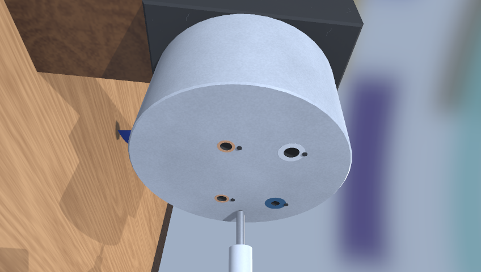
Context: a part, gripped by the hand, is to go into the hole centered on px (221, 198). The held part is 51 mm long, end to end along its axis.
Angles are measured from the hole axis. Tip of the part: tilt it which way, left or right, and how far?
3.1° to the right

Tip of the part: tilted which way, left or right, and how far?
3.1° to the left

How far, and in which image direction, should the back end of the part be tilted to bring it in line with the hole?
3.1° to the left

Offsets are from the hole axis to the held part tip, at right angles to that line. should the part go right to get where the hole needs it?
no

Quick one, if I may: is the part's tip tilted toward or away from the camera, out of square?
Toward

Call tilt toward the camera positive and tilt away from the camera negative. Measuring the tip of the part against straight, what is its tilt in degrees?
+5.2°

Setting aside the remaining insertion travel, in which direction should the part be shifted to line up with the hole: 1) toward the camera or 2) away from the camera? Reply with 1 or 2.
1

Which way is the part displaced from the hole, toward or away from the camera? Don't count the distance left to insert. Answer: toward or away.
away
